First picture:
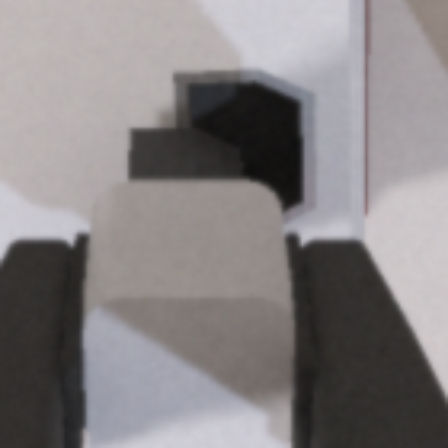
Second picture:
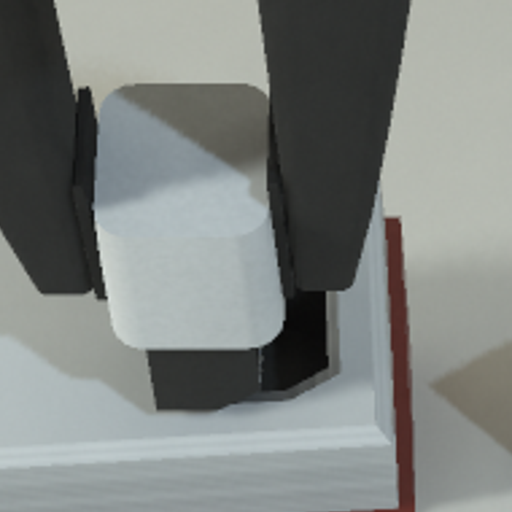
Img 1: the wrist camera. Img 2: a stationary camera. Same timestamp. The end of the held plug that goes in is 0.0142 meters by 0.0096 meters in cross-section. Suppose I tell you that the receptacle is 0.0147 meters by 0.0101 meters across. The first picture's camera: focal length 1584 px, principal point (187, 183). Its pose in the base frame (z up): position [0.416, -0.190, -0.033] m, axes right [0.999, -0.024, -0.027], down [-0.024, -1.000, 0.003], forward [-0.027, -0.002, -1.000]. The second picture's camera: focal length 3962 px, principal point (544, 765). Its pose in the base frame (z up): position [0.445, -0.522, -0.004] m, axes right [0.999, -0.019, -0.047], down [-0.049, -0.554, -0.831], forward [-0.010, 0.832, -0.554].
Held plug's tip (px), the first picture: (184, 197)
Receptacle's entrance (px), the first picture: (247, 154)
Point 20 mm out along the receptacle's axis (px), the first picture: (255, 275)
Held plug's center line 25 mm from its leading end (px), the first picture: (188, 357)
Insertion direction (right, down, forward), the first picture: [0.00, -0.49, 0.87]
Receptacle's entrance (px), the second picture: (273, 325)
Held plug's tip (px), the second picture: (211, 347)
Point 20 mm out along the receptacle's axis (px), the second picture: (255, 201)
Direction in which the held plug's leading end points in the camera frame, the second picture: [0.01, 0.47, 0.88]
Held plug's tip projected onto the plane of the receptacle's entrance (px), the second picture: (213, 357)
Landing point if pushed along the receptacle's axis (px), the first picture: (184, 188)

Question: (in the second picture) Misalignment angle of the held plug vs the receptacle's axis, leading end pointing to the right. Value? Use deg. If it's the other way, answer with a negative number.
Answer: -1

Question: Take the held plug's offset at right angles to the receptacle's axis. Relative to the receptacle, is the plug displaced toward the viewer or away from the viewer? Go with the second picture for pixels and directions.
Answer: Toward the viewer

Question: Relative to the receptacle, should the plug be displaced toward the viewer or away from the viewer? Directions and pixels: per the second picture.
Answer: Away from the viewer

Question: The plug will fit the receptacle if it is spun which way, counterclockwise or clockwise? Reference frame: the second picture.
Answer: counterclockwise
